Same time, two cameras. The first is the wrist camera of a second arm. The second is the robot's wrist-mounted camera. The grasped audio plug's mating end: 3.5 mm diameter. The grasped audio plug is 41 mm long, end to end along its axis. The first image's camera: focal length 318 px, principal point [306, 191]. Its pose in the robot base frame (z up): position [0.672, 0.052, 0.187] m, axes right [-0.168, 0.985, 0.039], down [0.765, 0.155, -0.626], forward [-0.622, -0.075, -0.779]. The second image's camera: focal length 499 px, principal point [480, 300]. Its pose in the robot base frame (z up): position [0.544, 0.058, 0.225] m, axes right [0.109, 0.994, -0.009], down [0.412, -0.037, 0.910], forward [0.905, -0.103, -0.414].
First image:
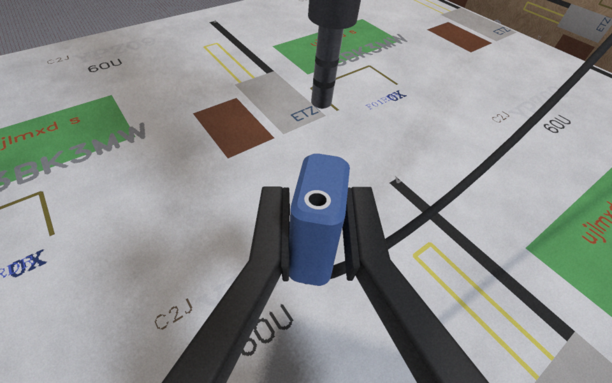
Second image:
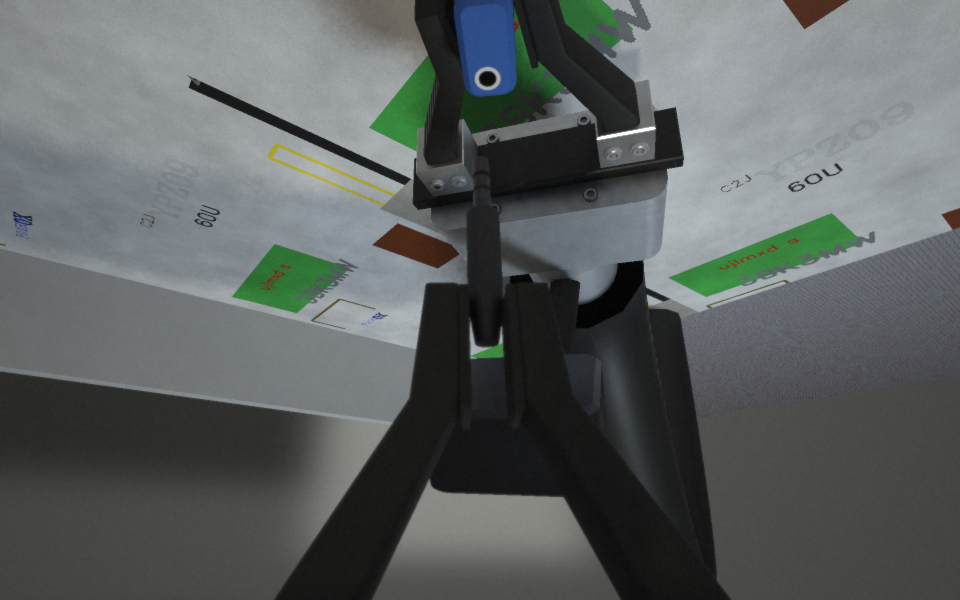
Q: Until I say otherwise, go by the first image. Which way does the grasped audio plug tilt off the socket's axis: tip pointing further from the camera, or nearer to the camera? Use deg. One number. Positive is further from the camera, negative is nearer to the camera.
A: +7

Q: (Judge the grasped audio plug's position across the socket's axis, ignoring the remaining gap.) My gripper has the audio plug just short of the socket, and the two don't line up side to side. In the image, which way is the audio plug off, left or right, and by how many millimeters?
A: Left, 2 mm

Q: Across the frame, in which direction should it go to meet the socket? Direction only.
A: right

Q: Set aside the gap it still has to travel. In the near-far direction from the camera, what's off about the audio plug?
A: It's too near the camera.
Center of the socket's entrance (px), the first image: [317, 199]
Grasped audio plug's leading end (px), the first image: [321, 104]
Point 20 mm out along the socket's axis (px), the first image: [327, 123]
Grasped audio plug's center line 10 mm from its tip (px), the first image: [328, 46]
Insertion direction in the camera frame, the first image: [-0.07, 0.71, 0.70]
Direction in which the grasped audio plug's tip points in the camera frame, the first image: [-0.07, 0.62, 0.78]
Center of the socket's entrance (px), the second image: [487, 78]
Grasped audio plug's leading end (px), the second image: [480, 159]
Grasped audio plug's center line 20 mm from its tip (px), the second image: [483, 241]
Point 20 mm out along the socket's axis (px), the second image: [487, 137]
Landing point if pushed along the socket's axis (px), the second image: [482, 86]
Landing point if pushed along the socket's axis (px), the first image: [310, 204]
